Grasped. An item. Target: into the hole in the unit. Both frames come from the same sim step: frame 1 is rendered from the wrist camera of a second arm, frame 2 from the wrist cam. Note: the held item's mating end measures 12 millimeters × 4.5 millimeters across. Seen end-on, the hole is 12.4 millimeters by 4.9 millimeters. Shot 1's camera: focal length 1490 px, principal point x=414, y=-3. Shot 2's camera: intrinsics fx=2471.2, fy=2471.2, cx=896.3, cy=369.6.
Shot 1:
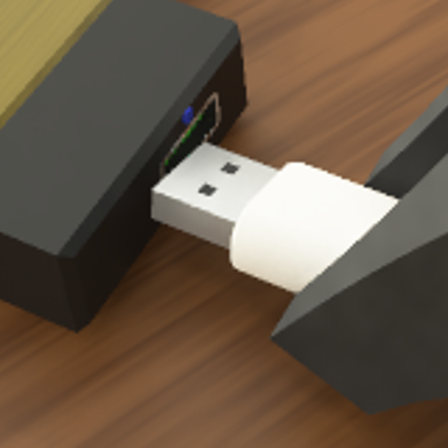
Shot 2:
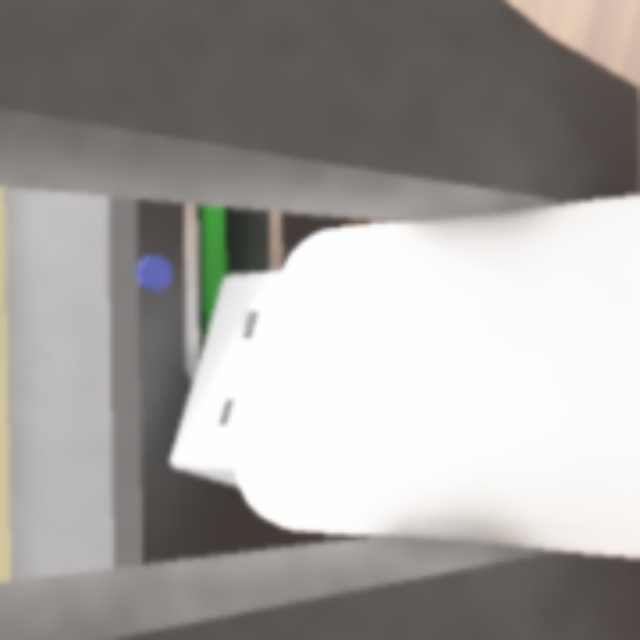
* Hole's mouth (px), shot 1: x=190, y=142
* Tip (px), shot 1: x=176, y=178
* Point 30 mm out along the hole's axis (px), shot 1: x=406, y=225
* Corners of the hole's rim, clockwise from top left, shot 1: x=214, y=96, x=217, y=121, x=166, y=190, x=162, y=165
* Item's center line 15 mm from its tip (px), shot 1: x=285, y=221
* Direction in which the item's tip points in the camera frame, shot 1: [-0.91, -0.30, 0.29]
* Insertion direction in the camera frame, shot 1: [-0.91, -0.30, 0.29]
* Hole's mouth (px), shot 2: x=234, y=274
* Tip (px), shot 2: x=230, y=380
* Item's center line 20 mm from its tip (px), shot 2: x=392, y=377
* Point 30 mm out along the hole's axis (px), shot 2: x=488, y=251
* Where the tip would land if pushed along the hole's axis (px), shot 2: x=214, y=380
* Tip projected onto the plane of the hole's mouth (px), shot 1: x=162, y=172
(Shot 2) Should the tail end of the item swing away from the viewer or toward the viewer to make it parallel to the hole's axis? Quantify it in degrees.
0°
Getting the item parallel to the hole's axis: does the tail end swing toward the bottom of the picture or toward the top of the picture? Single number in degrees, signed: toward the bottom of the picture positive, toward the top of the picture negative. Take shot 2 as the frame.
0
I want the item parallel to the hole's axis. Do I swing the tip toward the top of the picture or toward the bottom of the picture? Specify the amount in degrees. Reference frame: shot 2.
0°
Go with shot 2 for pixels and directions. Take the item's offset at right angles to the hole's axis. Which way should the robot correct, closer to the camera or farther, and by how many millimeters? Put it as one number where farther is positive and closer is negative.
+2 mm
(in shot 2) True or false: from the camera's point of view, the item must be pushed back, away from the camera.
True
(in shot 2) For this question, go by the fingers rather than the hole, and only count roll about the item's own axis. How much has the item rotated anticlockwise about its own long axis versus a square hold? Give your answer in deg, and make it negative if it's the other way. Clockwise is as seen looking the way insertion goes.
-18
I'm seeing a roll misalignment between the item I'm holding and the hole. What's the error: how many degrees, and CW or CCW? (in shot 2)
18° CW
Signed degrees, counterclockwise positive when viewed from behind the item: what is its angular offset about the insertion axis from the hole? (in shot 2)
-18
